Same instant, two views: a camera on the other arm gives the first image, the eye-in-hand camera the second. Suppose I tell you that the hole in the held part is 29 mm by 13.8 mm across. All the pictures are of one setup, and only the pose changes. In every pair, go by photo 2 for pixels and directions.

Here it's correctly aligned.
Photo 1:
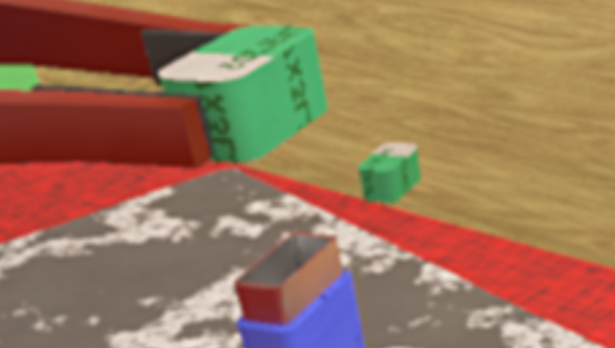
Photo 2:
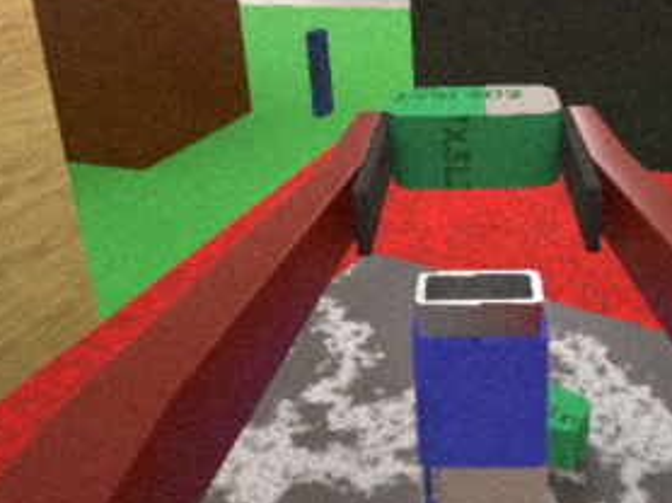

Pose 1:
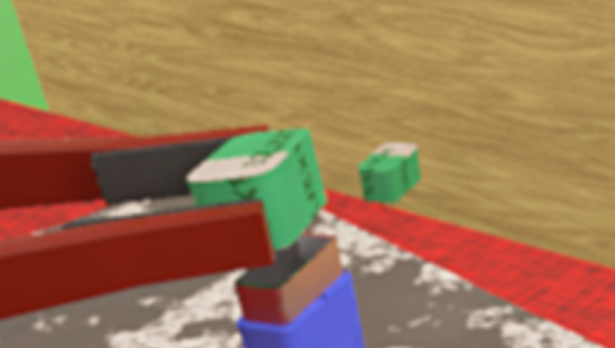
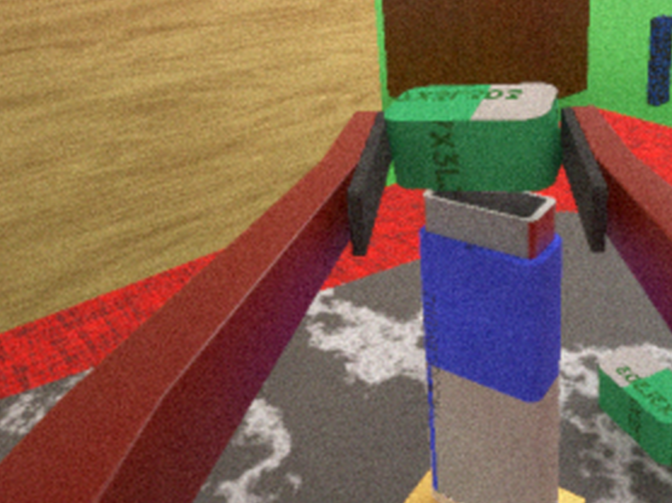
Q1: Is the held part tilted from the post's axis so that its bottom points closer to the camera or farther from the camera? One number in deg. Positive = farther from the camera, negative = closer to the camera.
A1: 3

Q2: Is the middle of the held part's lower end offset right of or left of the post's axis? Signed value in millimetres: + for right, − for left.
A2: -2

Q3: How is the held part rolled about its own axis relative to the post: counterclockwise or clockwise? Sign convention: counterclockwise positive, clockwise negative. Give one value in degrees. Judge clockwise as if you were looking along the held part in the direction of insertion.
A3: 15

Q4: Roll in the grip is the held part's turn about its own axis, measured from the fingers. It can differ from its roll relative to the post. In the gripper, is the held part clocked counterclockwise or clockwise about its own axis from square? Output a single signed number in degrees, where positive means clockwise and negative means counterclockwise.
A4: 15

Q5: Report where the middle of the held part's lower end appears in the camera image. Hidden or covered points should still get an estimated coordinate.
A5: (479, 170)

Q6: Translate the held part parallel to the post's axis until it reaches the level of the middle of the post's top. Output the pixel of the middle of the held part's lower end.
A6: (480, 200)

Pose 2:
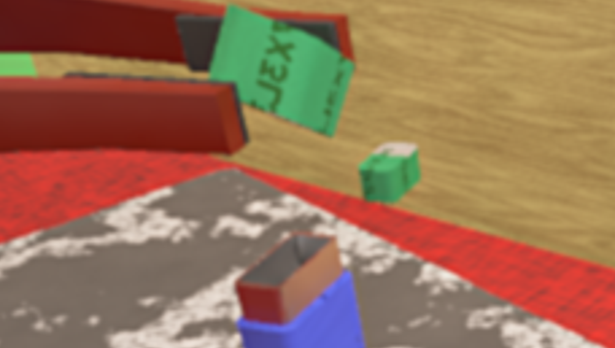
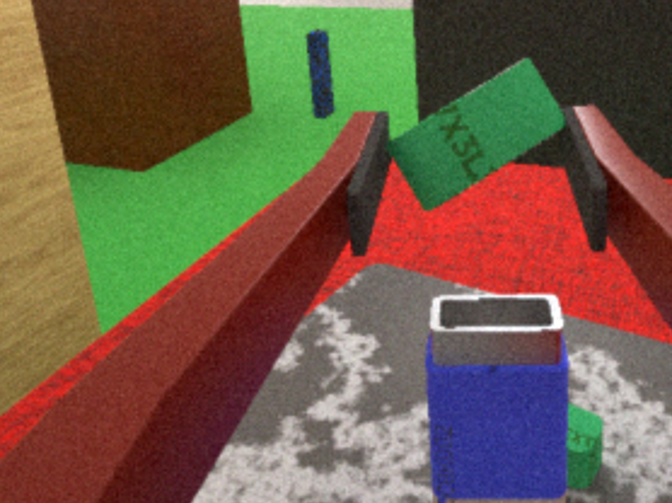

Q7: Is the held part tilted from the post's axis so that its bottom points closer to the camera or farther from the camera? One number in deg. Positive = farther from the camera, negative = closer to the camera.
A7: -16

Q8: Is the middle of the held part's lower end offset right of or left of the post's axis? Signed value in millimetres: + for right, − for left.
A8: 0

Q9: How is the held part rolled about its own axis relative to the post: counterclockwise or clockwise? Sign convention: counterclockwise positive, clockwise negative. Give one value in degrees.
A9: 12

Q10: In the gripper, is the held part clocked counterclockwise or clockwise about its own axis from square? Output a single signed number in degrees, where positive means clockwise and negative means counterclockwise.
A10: -7

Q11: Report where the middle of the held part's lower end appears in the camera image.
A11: (494, 165)

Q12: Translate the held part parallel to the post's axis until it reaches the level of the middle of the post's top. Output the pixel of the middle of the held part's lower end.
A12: (496, 298)
